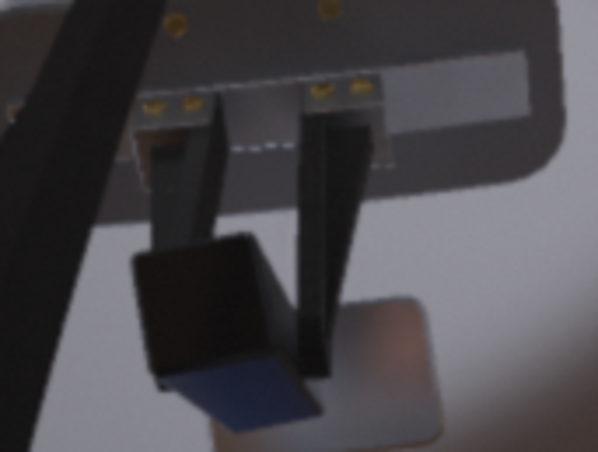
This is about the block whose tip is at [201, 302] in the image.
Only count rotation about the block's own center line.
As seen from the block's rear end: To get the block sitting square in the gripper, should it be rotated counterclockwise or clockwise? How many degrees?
6° counterclockwise
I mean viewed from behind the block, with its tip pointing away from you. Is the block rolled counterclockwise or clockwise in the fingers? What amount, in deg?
6° clockwise
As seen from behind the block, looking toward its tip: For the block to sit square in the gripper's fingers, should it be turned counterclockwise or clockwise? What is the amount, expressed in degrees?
6° counterclockwise
